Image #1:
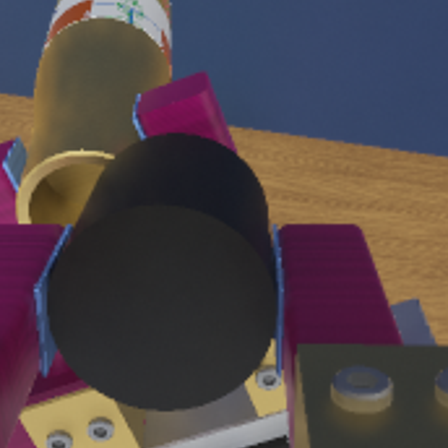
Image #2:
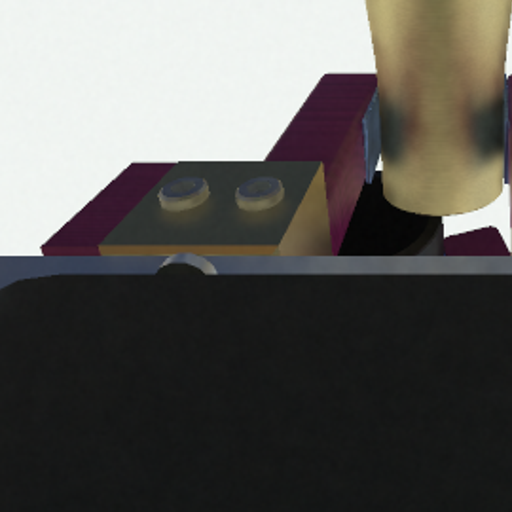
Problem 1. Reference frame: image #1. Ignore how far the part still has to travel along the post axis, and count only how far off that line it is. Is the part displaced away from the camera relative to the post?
No

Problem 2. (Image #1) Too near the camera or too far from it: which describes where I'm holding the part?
Too near the camera.

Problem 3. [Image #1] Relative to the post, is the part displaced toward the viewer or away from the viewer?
Toward the viewer

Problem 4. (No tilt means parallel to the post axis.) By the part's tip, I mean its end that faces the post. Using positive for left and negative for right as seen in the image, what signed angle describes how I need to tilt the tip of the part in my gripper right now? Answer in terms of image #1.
6°

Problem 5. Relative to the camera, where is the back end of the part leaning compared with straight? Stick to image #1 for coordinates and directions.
Toward the camera

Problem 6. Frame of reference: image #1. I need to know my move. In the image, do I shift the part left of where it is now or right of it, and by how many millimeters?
Left of it, 14 mm
